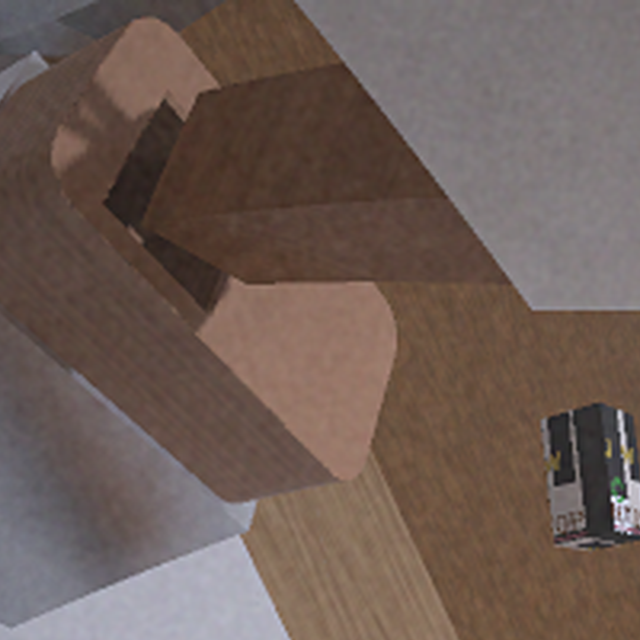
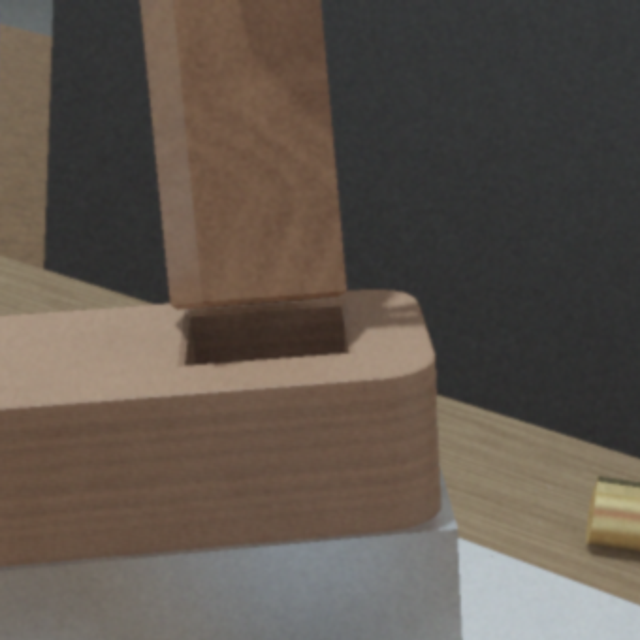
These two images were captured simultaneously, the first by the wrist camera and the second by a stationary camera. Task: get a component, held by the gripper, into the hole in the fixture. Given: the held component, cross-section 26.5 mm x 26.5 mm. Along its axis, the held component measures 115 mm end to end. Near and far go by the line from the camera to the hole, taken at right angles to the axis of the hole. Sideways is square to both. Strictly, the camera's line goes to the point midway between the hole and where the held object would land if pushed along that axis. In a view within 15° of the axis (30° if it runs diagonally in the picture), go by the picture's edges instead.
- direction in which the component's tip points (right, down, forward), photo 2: [0.08, 0.99, 0.10]
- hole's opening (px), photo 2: (266, 331)
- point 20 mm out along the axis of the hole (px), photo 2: (256, 228)
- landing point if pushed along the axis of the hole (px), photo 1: (193, 200)
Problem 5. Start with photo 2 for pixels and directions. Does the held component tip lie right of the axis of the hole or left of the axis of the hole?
left
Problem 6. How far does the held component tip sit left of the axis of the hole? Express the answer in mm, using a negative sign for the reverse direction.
+1.2
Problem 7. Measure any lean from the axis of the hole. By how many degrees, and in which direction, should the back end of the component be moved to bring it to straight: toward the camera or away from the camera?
18°, toward the camera
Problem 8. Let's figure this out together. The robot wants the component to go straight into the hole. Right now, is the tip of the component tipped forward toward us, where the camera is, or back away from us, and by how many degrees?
Forward toward us, 18 degrees.
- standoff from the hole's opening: 6.0 mm
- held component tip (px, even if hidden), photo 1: (219, 190)
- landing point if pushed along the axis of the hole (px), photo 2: (260, 333)
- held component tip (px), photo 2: (257, 303)
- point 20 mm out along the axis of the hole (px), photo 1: (277, 165)
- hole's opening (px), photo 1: (187, 201)
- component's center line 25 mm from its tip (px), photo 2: (244, 168)
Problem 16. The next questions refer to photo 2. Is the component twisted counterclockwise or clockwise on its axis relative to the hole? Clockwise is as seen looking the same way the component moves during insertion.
counterclockwise
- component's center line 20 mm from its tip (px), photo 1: (297, 180)
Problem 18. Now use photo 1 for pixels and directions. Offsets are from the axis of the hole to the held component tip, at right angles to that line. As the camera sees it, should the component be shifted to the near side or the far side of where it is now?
the near side
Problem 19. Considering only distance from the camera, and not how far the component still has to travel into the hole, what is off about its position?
It is too far from the camera
